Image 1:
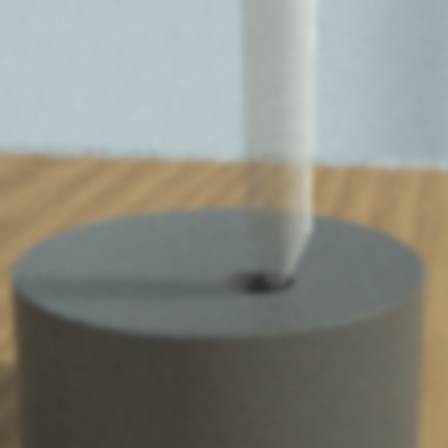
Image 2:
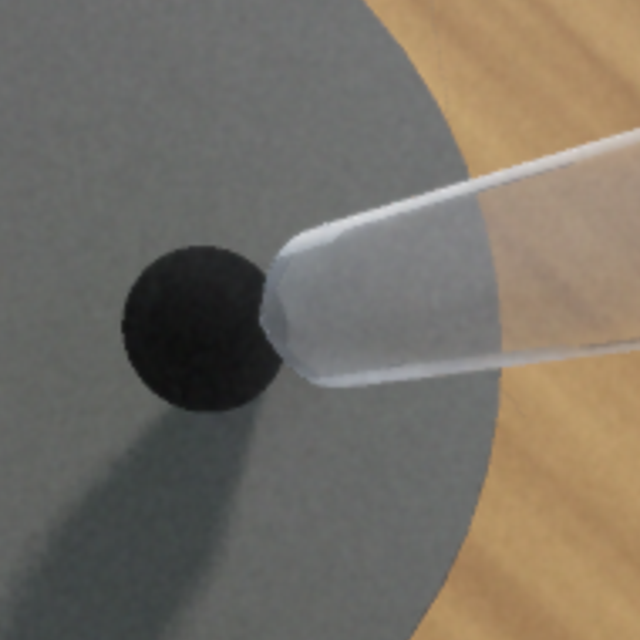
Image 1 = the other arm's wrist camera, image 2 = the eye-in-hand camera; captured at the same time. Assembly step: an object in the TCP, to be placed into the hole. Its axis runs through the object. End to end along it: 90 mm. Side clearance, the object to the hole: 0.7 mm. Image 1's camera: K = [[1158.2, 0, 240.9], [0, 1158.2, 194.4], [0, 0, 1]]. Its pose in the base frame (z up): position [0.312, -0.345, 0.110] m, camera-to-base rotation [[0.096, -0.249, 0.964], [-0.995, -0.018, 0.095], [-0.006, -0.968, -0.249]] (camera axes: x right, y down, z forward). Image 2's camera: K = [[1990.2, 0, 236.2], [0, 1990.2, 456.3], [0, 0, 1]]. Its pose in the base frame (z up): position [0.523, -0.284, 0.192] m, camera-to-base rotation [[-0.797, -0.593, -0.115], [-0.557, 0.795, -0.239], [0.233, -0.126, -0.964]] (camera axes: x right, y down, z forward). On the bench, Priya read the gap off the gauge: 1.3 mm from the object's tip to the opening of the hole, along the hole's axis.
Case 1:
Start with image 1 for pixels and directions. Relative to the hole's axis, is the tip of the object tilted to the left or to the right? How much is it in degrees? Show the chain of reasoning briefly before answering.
Tip at (276, 282)
30 mm back along its center line: (277, 127)
If it were straight, that would be at (276, 118)
The difference has a component of 0.3 px to the right
At about 5.85 px/mm, that's 0.3 / 5.85 = 0.1 mm
Its back end leans asin(0.1 / 30) = 0° that way
=> 0°
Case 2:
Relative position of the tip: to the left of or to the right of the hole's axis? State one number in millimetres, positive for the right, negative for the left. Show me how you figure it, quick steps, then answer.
Tip at (276, 282), hole at (257, 282)
Gap along the axis ≈ 1.3 mm
Pushed straight in, it lands at (276, 289)
Its miss has a component of 18.9 px to the right
Scale that way ≈ 5.5 px/mm
Offset = 18.9 / 5.5 = 3.4 mm
=> 3.4
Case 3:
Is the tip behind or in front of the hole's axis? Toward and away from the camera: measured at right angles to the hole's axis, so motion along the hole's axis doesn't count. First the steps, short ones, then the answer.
Image 1: tip at (276, 282), hole at (257, 282)
Image 2: tip at (277, 319), hole at (205, 329)
Let g be the gap along the axis, d the offset away from image 1's camera, and s the offset to the right in image 1
s ≈ 3.4 mm
In image 1 it looks -0.1 mm out along the axis: 0.95 g + 0.32 d = -0.1
In image 2 it looks 3.1 mm across the axis (down is positive): -0.96 d - 0.3 s = 3.1
Solving: g = 1.3 mm, d = -4.3 mm
=> in front
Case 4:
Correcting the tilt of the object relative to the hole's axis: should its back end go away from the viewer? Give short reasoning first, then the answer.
If it were straight, the object would be seen about 71° from end-on
It's seen about 60° from end-on
Its back end leans 71 - 60 = 11° toward the viewer, so its tip points away from the viewer
=> yes
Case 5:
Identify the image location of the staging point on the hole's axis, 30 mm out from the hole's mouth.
(256, 121)
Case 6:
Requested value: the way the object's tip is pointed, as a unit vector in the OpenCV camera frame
[0.01, 0.90, 0.43]
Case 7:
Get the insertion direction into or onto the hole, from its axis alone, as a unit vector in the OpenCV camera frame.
[0.01, 0.97, 0.25]
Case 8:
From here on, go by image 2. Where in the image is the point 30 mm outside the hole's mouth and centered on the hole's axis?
(308, 240)
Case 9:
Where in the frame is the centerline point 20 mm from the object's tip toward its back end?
(395, 294)
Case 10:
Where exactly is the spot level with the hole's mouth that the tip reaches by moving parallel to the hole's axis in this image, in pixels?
(273, 322)
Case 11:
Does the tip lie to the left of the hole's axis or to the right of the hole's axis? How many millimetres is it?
right, 5.5 mm
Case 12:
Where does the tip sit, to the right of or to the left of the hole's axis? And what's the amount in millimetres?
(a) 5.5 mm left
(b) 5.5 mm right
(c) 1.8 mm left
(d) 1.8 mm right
b
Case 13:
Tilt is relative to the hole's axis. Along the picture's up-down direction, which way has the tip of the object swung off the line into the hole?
Upward
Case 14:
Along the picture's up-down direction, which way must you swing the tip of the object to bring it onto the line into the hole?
Downward
